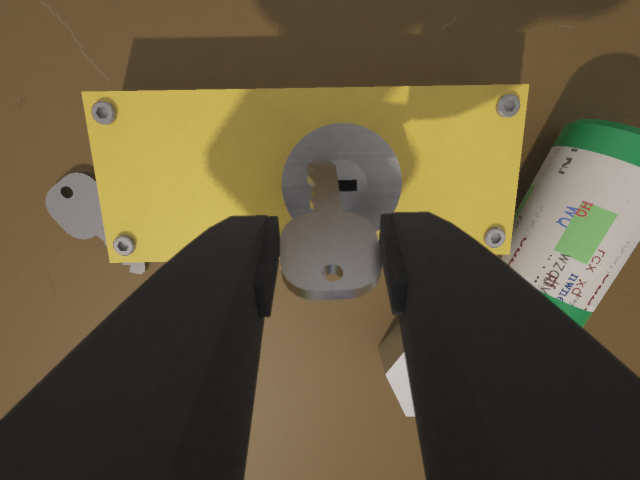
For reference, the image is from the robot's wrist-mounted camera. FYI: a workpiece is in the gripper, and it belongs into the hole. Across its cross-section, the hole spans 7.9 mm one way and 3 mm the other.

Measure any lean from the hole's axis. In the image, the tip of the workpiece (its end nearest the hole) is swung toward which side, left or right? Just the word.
left
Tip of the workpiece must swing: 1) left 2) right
2
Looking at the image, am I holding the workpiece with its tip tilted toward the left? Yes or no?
Yes
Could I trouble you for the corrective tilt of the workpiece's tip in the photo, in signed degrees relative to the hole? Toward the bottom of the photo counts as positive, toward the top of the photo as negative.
+35°
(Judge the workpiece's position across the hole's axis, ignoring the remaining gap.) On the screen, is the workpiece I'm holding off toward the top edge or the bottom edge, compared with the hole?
top
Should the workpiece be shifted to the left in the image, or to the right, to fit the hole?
It should be shifted to the right.
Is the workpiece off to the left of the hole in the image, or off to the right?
It's off to the left.
